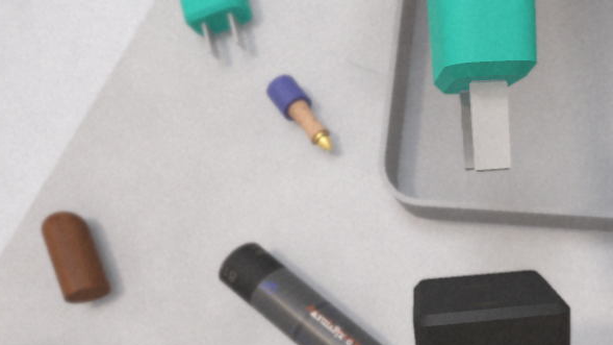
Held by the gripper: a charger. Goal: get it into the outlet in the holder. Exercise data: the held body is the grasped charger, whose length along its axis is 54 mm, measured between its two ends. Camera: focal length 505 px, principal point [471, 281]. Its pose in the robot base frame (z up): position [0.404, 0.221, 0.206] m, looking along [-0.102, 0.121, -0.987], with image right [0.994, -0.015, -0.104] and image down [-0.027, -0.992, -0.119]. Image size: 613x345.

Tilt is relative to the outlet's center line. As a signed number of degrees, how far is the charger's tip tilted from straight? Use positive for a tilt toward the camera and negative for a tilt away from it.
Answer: +2°

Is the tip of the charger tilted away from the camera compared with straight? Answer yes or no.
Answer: no

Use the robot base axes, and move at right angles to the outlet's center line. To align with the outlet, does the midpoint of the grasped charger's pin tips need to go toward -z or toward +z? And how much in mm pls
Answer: -z, 5.5 mm

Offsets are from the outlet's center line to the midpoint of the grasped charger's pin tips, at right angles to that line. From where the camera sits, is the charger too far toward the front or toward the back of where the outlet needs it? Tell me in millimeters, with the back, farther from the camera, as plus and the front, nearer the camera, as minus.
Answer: -6.3 mm

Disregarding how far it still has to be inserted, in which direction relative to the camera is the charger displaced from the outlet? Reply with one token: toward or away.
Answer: toward

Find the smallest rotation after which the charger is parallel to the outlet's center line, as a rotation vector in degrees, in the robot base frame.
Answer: [2, 0, 0]

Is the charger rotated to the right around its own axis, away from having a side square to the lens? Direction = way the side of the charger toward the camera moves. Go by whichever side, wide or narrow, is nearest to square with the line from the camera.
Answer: Yes

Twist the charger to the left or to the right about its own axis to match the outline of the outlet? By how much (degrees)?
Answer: Left, 3°

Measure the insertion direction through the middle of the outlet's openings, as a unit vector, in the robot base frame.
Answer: [0.00, -0.92, -0.40]
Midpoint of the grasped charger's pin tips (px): [485, 170]
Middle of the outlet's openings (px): [478, 294]
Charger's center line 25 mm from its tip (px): [477, 25]
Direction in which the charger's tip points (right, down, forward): [0.06, 0.97, 0.25]
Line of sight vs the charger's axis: 88°
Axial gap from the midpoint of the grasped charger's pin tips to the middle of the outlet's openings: 26.7 mm
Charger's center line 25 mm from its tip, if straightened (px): [478, 24]
